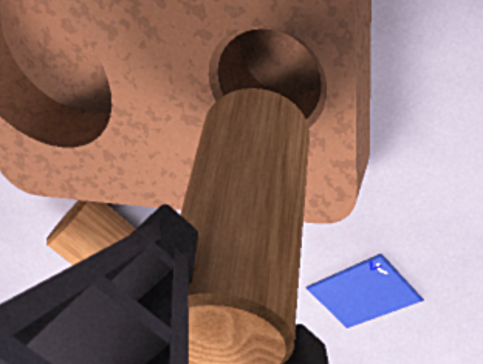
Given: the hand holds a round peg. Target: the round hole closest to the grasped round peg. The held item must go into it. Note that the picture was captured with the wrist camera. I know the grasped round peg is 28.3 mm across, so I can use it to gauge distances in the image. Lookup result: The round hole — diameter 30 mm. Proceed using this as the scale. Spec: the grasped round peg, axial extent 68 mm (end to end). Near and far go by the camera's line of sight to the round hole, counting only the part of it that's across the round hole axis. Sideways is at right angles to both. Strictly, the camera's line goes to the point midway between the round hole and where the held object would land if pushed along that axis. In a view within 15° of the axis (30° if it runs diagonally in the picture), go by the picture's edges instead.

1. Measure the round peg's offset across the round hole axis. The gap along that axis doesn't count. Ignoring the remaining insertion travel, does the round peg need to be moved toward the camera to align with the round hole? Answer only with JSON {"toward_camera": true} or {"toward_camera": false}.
{"toward_camera": true}
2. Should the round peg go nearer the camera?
Yes
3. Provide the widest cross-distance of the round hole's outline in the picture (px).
110 px
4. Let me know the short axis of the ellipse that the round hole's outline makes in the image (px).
94 px
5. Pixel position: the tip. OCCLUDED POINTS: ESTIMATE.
(256, 132)
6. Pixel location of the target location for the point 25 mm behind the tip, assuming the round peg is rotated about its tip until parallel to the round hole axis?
(226, 189)
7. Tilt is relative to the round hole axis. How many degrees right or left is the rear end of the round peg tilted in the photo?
11° right.
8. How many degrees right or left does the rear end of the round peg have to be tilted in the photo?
11° left.
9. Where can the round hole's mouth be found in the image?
(266, 85)
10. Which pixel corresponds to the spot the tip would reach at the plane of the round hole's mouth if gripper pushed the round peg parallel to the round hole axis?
(272, 102)
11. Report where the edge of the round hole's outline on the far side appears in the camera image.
(245, 124)
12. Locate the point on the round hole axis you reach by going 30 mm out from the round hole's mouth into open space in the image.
(232, 146)
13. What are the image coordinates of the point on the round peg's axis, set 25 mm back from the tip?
(246, 195)
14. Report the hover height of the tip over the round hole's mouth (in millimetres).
15.2 mm
